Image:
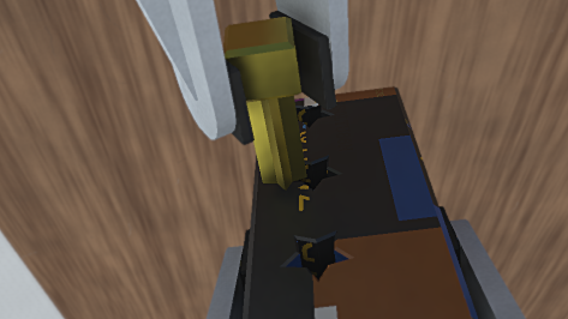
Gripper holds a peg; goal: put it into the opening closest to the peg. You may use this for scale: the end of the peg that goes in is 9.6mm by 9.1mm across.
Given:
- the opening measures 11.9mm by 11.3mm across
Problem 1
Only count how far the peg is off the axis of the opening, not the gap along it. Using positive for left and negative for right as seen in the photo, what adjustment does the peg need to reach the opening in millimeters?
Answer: -6.1 mm
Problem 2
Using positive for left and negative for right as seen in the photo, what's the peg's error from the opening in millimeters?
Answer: +6.1 mm
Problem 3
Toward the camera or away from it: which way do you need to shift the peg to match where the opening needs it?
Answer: Away
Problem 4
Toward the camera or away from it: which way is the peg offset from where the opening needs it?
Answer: Toward
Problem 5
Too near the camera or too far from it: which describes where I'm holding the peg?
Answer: Too near the camera.
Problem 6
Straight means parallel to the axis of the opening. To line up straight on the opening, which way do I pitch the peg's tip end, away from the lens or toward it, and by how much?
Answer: Toward the lens, 3°
